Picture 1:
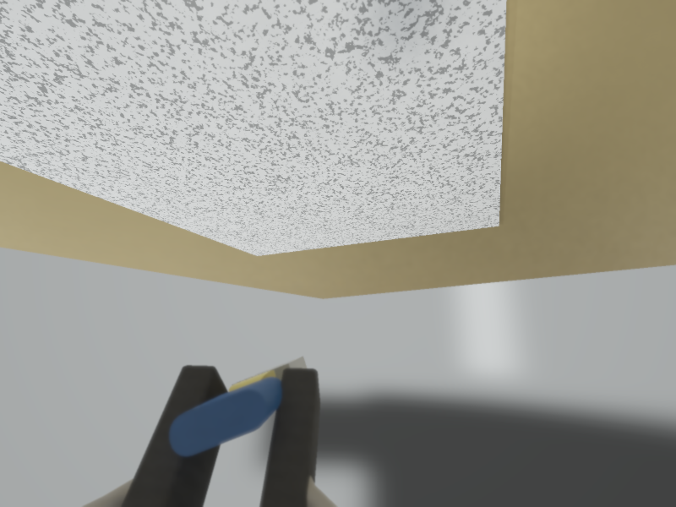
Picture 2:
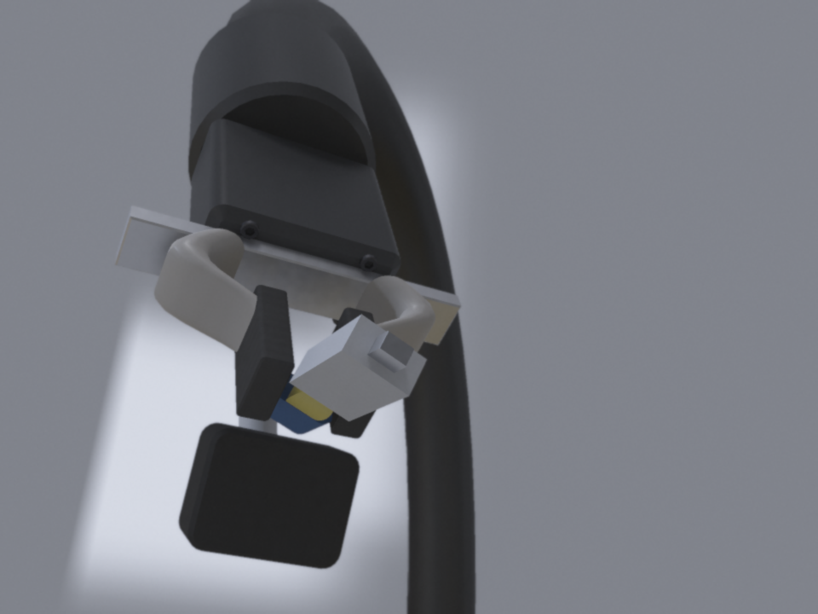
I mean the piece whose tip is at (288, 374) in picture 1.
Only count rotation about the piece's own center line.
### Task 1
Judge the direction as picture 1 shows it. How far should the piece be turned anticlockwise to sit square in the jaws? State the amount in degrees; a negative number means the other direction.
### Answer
-21
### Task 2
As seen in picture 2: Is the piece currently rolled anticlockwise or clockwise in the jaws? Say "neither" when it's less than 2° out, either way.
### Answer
Clockwise
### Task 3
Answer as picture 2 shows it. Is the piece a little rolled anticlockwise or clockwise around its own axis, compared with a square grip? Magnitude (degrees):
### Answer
Clockwise, 21°
